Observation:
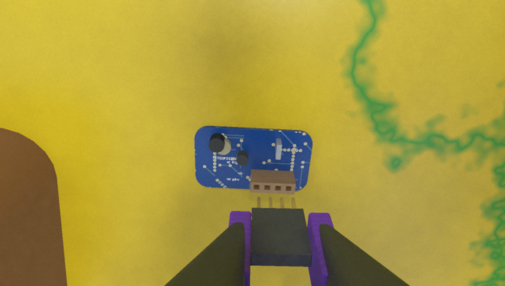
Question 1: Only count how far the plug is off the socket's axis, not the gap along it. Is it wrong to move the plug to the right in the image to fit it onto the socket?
Yes
